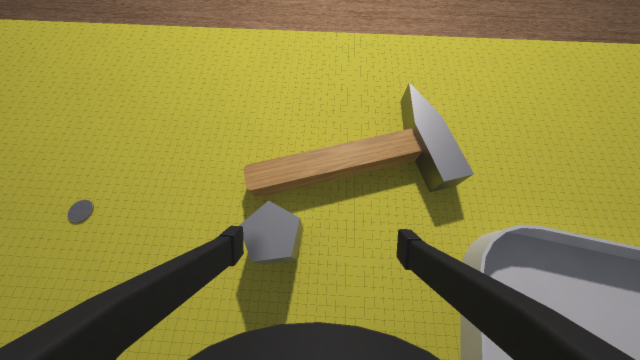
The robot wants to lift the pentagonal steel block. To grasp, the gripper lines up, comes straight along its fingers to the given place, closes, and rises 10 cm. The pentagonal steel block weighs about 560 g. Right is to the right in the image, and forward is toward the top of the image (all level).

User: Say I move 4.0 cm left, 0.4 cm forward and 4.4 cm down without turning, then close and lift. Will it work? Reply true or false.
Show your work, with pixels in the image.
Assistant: Open fingertips: [214, 242] and [336, 245]
Their height above the table: 1.8 cm
Way in: clear.
The fingers overlap it by 3.0 cm from their tips.
Width at the pads: 4.6 cm
Once gripped, the pads press on it about 20° from head-on.
Weight: about 560 g
Center of mass: [274, 235]
The pads can hold that.
Answer: true

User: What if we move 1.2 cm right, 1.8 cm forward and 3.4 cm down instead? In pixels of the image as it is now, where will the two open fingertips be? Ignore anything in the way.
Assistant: [271, 225] and [396, 227]

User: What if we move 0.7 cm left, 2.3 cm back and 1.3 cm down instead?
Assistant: [235, 275] and [386, 278]

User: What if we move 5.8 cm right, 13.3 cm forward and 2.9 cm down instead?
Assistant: [322, 115] and [426, 116]

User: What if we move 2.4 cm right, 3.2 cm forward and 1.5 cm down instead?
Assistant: [283, 203] and [415, 205]

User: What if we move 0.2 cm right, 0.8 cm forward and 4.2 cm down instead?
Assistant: [260, 237] and [383, 240]

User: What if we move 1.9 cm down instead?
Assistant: [251, 243] and [389, 246]

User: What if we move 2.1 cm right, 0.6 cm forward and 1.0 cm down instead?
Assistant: [275, 234] and [418, 237]

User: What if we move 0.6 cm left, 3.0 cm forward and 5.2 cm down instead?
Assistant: [256, 216] and [370, 218]
